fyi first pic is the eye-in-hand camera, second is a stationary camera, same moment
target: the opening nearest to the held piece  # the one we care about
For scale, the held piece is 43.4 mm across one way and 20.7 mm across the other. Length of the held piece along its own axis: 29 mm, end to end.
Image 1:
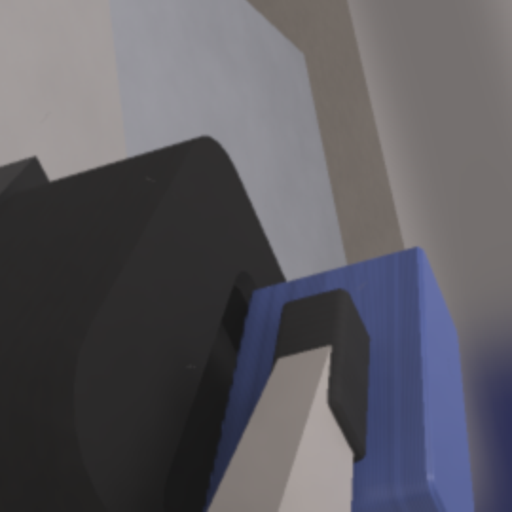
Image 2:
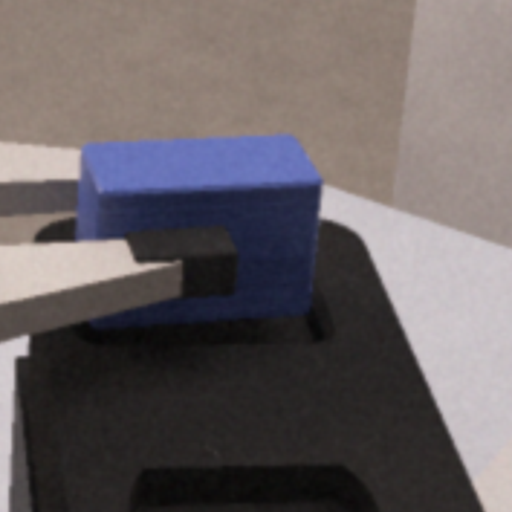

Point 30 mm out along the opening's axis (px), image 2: (210, 168)
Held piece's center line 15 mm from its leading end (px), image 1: (352, 417)
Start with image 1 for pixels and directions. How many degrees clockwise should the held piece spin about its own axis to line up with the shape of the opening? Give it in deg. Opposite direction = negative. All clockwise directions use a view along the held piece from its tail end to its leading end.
6
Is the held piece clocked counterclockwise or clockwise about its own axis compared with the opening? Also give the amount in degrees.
6° counterclockwise
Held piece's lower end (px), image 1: (255, 440)
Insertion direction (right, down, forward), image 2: [-0.07, 0.93, 0.36]
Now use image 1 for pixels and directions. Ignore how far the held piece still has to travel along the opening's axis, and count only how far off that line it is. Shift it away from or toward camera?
Away
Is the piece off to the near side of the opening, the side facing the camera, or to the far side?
near
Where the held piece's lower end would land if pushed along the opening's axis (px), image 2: (189, 305)
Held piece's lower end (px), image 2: (190, 296)
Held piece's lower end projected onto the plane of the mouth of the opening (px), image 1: (241, 444)
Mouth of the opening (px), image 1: (244, 433)
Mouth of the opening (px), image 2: (199, 305)
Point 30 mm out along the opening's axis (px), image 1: (437, 386)
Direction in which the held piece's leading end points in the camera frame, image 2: [-0.07, 0.93, 0.36]
